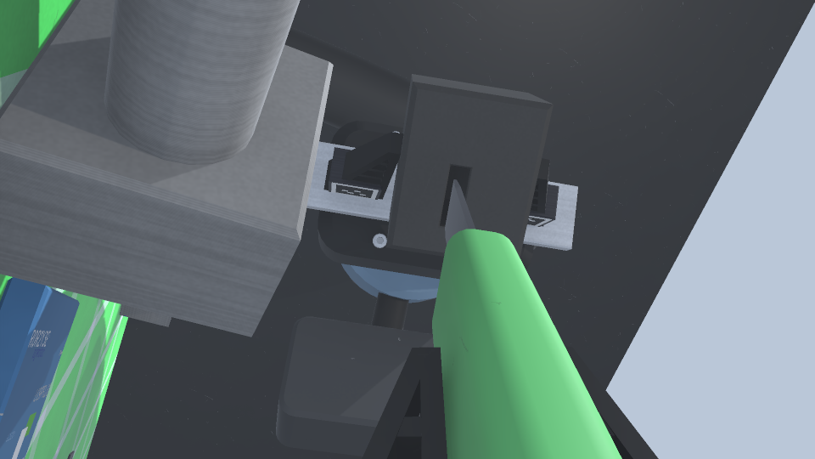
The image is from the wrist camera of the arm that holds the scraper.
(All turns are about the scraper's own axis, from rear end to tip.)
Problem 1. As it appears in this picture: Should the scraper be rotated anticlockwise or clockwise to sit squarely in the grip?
Anticlockwise
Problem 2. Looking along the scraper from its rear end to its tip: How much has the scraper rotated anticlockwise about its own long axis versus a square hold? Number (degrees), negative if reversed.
-9
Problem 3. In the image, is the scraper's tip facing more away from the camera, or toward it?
Away
